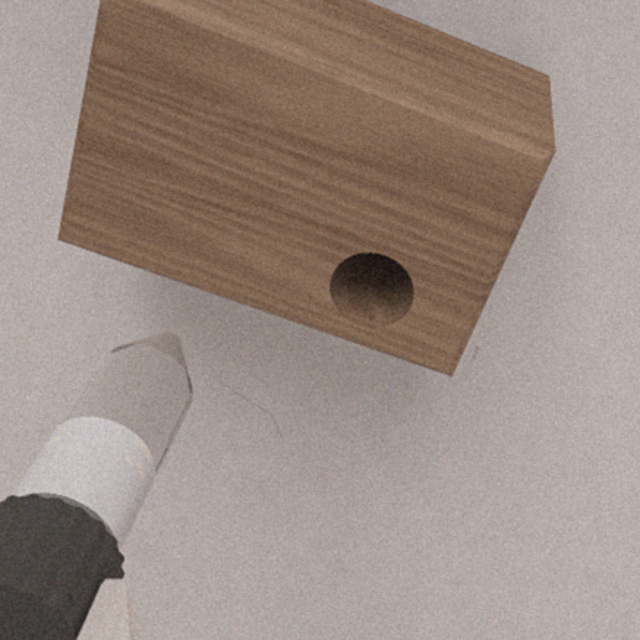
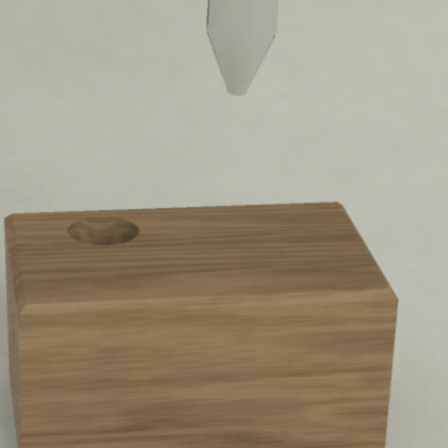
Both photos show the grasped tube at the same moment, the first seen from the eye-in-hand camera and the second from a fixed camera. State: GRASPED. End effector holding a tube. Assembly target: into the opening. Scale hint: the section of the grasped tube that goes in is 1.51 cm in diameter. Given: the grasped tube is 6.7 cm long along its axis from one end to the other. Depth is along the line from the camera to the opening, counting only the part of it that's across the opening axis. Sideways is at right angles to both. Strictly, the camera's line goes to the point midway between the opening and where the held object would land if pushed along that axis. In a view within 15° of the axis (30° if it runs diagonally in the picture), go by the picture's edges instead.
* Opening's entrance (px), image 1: (371, 290)
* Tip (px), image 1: (169, 341)
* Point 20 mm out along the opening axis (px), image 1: (359, 346)
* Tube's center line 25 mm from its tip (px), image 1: (120, 428)
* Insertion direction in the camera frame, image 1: [0.04, -0.59, 0.81]
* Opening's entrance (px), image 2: (103, 230)
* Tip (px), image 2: (236, 92)
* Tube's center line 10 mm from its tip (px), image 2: (239, 48)
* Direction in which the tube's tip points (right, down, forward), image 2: [-0.06, 0.88, 0.48]
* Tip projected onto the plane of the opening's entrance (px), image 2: (232, 215)
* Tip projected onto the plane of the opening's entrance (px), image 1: (209, 260)
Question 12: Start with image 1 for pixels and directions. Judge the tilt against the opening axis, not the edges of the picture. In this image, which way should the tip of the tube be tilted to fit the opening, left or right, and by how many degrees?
Left, 2 degrees
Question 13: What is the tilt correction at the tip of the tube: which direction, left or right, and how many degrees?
Left, 2°
